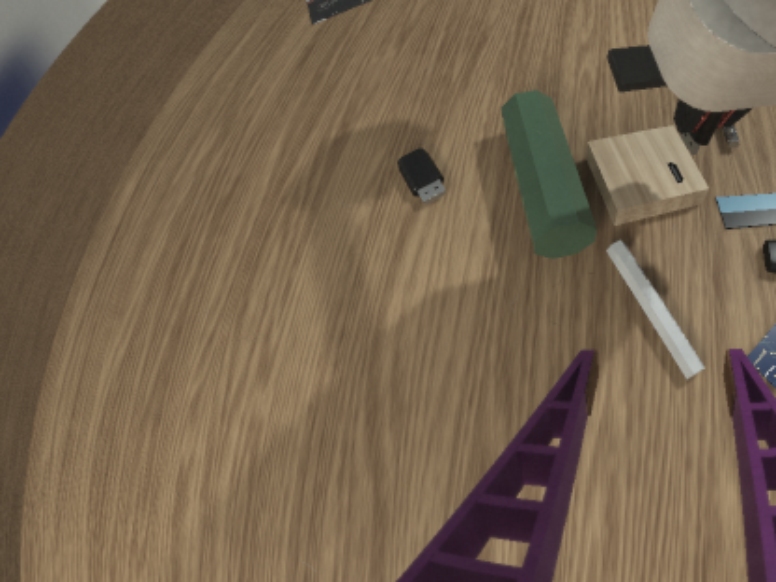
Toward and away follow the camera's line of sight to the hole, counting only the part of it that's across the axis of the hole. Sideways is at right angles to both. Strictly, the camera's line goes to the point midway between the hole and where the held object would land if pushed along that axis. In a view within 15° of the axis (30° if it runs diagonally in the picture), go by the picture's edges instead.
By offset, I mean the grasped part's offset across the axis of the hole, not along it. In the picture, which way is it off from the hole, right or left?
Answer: right
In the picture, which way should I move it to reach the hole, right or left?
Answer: left
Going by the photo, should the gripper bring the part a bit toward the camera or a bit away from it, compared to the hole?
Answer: A bit away from the camera, 3 mm.
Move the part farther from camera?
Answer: Yes
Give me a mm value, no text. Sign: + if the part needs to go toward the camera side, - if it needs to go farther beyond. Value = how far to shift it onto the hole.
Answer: -3
